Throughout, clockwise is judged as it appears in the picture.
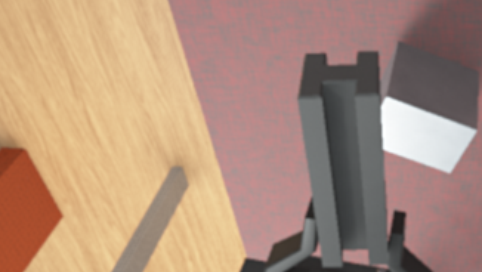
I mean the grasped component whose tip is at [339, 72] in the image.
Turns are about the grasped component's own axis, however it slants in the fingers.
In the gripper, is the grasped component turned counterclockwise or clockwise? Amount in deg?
counterclockwise, 8.9°
